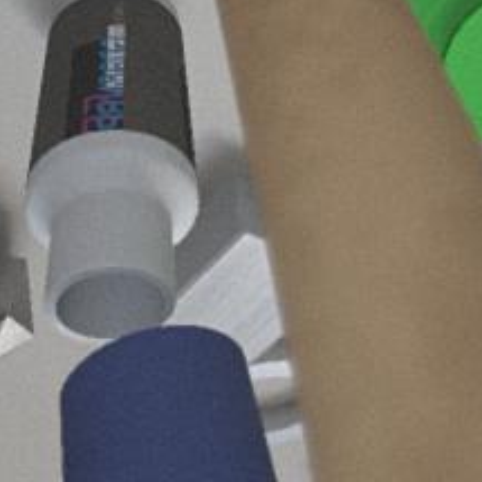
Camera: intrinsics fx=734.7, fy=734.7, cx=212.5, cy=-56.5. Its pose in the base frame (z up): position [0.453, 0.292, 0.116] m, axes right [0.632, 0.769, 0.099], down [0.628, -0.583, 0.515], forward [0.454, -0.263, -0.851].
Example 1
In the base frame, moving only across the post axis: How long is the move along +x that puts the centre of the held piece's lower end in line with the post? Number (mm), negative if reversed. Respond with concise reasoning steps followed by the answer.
Move right ≈ -5.5 mm, along [0.68, 0.74, 0.00]
Move farther from the camera ≈ -3.1 mm, along [0.74, -0.68, 0.00]
x: -5.5 × 0.68 + -3.1 × 0.74 = -6.0 mm
Final answer: -6.0

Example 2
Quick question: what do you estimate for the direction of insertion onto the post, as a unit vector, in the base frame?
[0.00, 0.00, -1.00]

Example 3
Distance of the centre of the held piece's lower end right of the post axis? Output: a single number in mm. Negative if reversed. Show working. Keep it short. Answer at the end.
Leading end at (154, 382), post at (110, 307)
Gap along the axis ≈ 8.2 mm
Pushed straight on, it lands at (152, 318)
Its miss has a component of 42.2 px right
Scale that way ≈ 7.67 px/mm
Offset = 42.2 / 7.67 = 5.5 mm
Final answer: 5.5

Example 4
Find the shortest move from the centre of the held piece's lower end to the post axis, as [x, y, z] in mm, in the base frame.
[-6.0, -1.9, 0.0]

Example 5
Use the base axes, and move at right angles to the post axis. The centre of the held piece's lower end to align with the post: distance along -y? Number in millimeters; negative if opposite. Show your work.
Move right ≈ -5.5 mm, along [0.68, 0.74, 0.00]
Move farther from the camera ≈ -3.1 mm, along [0.74, -0.68, 0.00]
y: -5.5 × 0.74 + -3.1 × -0.68 = -2.0 mm
Final answer: 2.0

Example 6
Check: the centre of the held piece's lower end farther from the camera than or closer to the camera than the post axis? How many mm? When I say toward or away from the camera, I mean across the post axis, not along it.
3.1 mm farther

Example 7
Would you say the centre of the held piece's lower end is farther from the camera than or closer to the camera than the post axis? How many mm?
3.1 mm farther
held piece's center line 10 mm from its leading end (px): (167, 471)
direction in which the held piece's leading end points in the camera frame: [-0.21, -0.50, 0.84]
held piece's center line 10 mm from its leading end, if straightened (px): (157, 473)
